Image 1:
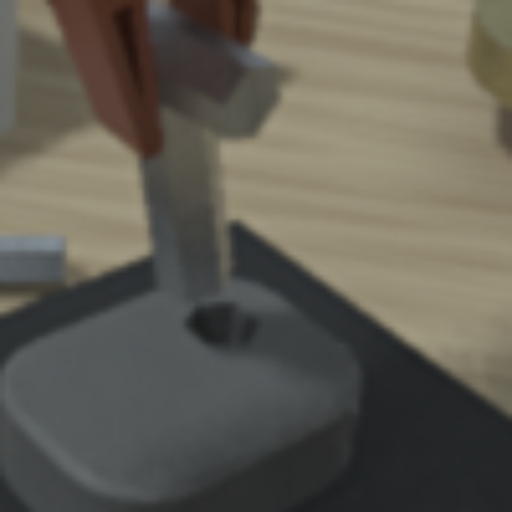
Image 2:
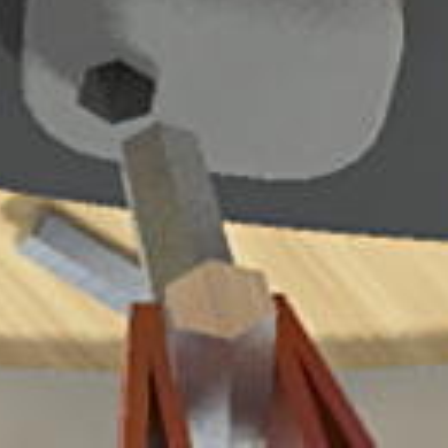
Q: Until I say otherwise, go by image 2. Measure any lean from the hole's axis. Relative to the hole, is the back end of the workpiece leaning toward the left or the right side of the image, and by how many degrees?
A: Toward the right side, 15 degrees
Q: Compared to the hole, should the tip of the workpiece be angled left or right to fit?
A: Right.
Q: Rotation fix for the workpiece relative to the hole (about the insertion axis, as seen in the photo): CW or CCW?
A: CW
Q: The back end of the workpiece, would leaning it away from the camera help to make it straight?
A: Yes
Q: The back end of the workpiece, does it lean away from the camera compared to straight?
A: No
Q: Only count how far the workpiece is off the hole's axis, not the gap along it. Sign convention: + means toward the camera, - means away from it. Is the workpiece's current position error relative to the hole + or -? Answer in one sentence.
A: The error is +.
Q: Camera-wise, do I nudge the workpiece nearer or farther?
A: farther
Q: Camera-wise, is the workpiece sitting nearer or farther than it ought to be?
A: nearer
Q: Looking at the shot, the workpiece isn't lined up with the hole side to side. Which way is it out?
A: Right
